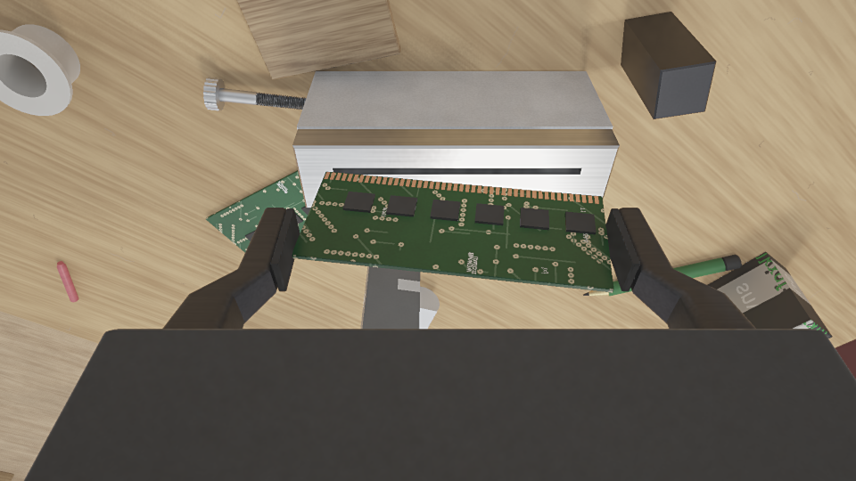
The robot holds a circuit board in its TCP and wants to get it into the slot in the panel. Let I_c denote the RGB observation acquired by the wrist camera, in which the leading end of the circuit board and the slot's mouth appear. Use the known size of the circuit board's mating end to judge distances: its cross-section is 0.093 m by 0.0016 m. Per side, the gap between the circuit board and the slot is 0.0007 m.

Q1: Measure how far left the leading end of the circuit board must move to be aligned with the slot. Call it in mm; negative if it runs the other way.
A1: 0.9

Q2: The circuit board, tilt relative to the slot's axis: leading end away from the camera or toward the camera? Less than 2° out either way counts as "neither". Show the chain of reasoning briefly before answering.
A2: If it were straight, the circuit board would be seen about 38° from end-on
It's seen about 42° from end-on
Its back end leans 42 - 38 = 4° away from the camera, so its leading end points toward the camera
Answer: Toward

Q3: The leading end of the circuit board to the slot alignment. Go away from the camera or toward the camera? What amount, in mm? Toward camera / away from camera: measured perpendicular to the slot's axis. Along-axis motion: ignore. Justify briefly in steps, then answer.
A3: Leading end at (460, 184), slot at (457, 171)
Gap along the axis ≈ 21.4 mm
Pushed straight in, it lands at (457, 148)
Its miss has a component of 22.5 px toward the camera
Scale that way ≈ 2.2 px/mm
Offset = 22.5 / 2.2 = 10.2 mm
Answer: Away, 10.2 mm

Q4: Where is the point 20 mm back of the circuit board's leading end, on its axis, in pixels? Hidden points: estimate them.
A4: (454, 227)

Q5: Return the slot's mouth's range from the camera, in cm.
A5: 19.7 cm

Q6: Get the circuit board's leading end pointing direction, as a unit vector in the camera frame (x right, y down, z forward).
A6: [0.14, -0.74, 0.66]
